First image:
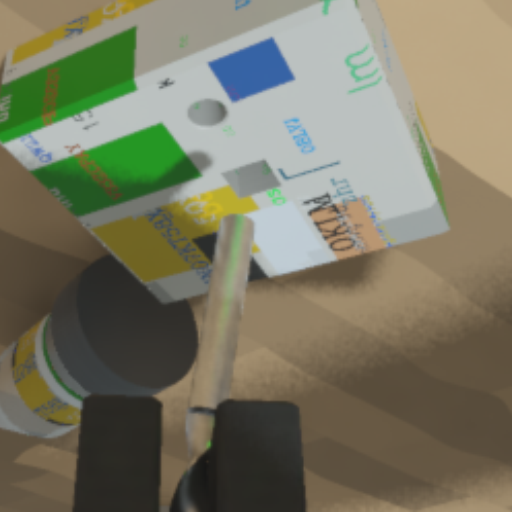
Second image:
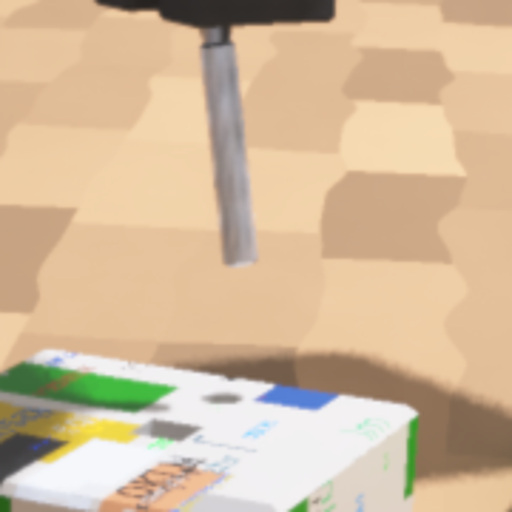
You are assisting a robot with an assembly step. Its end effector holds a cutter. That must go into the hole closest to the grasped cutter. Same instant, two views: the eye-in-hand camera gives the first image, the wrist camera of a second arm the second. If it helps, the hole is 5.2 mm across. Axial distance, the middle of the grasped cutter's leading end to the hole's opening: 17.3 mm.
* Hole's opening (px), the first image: (207, 114)
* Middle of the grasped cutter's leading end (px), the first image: (238, 221)
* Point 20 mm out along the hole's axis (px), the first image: (208, 236)
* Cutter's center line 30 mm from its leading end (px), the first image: (199, 454)
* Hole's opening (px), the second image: (220, 397)
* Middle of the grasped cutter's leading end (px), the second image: (240, 264)
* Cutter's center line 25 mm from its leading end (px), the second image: (217, 49)
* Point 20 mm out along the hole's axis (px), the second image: (225, 235)
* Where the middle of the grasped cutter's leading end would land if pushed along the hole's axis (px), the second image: (235, 405)
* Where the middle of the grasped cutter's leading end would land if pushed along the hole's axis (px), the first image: (234, 117)

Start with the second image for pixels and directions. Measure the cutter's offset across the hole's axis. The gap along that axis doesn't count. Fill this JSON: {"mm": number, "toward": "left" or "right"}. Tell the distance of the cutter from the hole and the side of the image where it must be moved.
{"mm": 2, "toward": "left"}

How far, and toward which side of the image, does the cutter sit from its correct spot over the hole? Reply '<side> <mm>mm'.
right 2mm

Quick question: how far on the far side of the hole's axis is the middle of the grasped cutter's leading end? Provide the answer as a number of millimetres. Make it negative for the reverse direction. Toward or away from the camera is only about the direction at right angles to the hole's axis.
-3

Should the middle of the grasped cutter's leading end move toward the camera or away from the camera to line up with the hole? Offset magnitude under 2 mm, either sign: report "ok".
Away

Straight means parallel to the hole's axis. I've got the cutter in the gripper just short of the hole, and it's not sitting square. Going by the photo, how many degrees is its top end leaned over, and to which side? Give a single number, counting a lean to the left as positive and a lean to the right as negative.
8°

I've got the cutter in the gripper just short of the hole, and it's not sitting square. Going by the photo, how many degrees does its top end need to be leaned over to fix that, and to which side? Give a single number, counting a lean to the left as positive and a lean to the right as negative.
-8°

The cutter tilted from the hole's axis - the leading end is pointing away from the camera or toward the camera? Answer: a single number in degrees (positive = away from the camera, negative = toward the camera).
-5

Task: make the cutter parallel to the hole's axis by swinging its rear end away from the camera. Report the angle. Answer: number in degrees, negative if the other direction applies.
-5

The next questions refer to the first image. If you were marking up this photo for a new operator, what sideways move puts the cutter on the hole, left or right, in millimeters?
Left, 4 mm

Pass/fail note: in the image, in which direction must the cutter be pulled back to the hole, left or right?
Left
